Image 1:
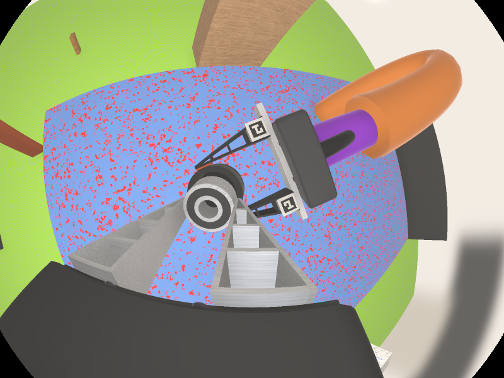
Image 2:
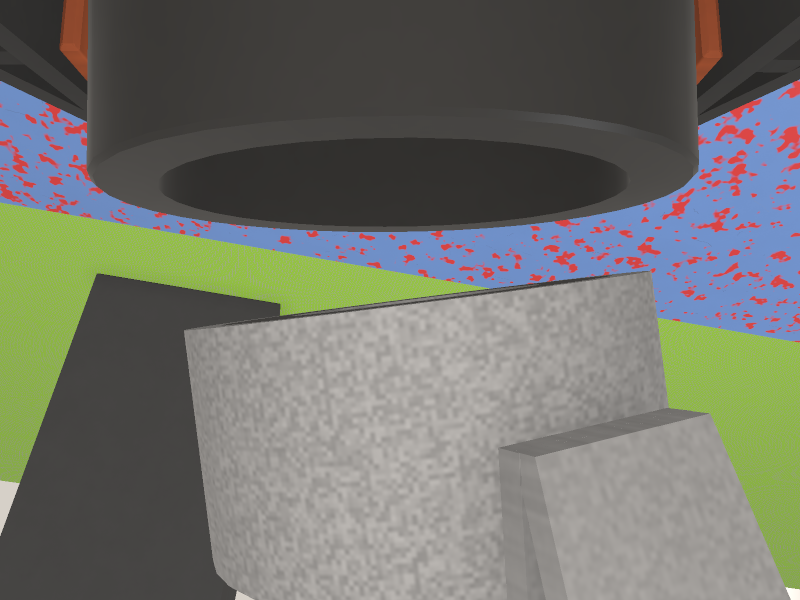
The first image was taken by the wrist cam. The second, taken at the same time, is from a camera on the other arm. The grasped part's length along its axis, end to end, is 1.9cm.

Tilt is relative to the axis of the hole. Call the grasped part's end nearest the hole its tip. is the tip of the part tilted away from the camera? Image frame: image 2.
no
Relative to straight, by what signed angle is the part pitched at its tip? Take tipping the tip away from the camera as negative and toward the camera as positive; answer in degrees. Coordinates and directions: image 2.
+2.8°
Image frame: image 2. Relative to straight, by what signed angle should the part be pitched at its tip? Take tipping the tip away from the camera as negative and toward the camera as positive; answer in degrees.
-2.8°
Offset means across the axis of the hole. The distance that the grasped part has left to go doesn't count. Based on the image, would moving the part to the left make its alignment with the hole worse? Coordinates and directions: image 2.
No
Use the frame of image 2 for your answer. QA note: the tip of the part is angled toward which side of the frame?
Left
